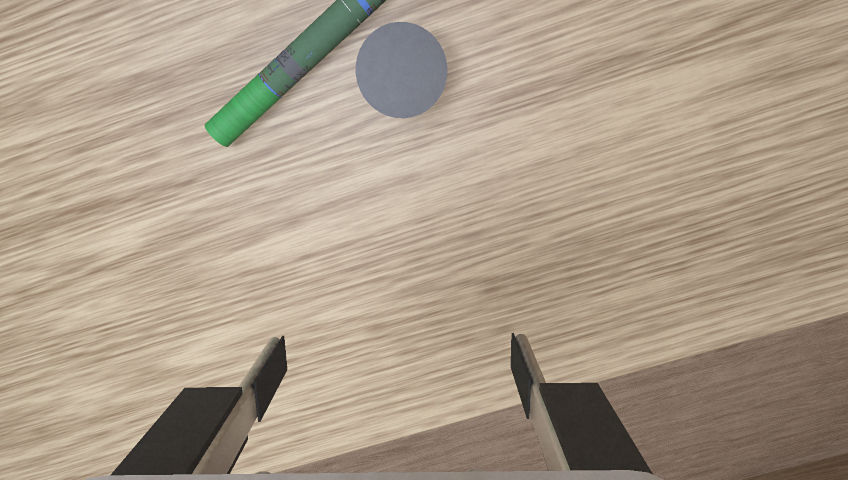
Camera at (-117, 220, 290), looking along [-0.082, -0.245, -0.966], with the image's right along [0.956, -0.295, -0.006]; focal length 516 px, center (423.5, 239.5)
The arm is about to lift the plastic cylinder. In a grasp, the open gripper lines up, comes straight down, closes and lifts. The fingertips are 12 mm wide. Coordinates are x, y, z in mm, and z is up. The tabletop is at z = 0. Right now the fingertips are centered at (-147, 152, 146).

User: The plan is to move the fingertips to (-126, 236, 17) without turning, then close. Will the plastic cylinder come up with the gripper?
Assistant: Yes.

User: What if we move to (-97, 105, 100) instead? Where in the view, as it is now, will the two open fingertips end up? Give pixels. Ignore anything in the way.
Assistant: (471, 369) and (640, 367)
